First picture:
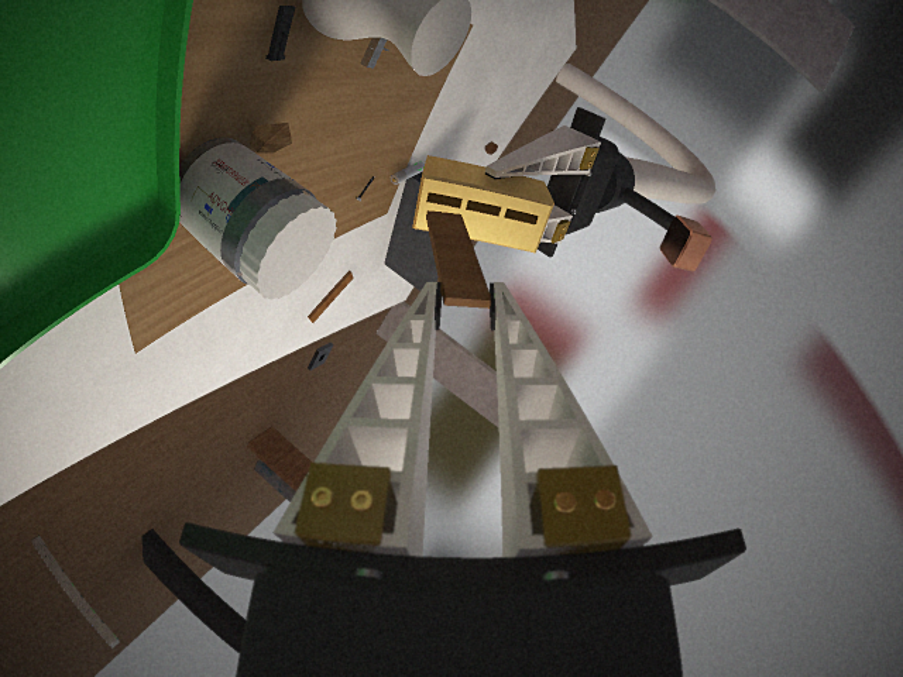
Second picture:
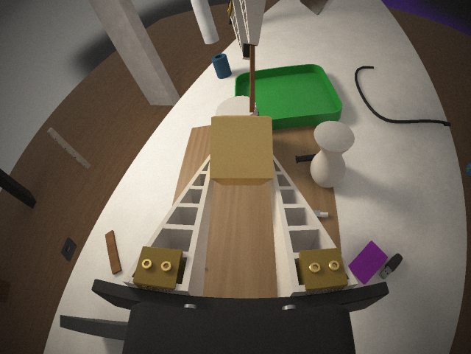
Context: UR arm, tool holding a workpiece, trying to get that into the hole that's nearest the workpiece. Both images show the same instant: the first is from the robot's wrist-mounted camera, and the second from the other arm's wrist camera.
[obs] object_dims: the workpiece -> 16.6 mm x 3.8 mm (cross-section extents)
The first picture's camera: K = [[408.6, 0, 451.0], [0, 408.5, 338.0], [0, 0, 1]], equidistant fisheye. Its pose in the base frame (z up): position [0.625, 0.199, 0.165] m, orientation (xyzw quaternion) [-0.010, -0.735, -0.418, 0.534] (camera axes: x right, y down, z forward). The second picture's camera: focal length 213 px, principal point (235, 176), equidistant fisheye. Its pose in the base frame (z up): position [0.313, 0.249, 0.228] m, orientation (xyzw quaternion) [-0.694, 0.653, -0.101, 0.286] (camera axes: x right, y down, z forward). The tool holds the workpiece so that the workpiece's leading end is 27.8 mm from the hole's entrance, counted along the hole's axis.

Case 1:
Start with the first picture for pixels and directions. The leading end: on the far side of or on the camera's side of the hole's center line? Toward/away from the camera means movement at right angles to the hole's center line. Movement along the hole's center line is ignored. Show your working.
The first picture: leading end at (443, 215), hole at (444, 200)
The second picture: leading end at (252, 110), hole at (247, 141)
Let g be the gap along the axis, d the offset away from the first picture's camera, and s the offset to the right in the first picture
s ≈ 0.4 mm
In the first picture it looks 7.4 mm out along the axis: 0.4 g + 0.91 d = 7.4
In the second picture it looks 26.9 mm out along the axis: 0.97 g + 0.03 d + 0.25 s = 26.9
Solving: g = 27.8 mm, d = -4.1 mm
Answer: camera's side
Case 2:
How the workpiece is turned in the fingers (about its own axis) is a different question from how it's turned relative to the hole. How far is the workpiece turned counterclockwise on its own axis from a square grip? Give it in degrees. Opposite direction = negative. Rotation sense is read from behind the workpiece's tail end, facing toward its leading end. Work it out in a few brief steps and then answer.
Across its leading end, its midline runs from (426, 213) to (460, 217)
Square in the fingers, that would run from (426, 217) to (460, 214)
So it's rolled about 13° clockwise
Answer: -13
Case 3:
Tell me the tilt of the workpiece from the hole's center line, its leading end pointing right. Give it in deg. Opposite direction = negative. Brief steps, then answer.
Leading end at (443, 215)
50 mm back along its center line: (460, 275)
If it were straight, that would be at (437, 273)
The difference has a component of 22.7 px right
At about 2.67 px/mm, that's 22.7 / 2.67 = 8.5 mm
Its tail end leans asin(8.5 / 50) = 10° that way, so its leading end points left
Answer: -10
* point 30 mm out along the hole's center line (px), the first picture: (441, 225)
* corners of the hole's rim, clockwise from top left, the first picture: (428, 192), (462, 199), (459, 208), (426, 201)
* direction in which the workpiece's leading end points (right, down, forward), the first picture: [-0.14, -0.69, 0.71]
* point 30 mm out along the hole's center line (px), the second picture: (247, 108)
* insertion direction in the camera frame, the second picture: [-0.01, 1.00, -0.09]
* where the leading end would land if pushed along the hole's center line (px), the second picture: (252, 141)
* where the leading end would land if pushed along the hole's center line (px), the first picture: (445, 193)
